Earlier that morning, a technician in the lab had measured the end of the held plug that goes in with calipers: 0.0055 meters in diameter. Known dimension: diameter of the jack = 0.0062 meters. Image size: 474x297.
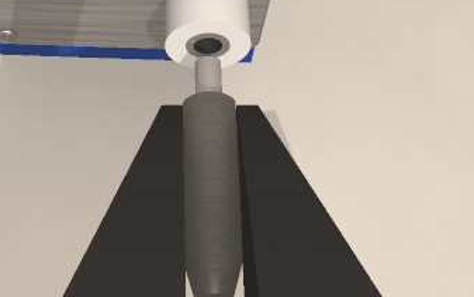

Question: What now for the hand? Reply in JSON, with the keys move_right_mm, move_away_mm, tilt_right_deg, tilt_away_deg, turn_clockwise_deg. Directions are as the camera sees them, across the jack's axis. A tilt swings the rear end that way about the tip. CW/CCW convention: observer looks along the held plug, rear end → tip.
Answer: {"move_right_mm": 0.1, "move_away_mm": 0.3, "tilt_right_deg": 0, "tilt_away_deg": 0, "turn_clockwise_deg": 0}
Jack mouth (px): (207, 45)
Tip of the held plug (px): (207, 59)
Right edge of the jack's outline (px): (222, 45)
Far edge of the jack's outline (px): (208, 54)
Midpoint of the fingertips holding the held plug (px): (209, 115)
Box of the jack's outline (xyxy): [193, 37, 222, 54]
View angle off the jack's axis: 56°
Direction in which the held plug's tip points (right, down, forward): [0.00, -0.81, 0.59]
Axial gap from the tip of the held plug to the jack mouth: 4 mm
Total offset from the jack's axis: 0 mm
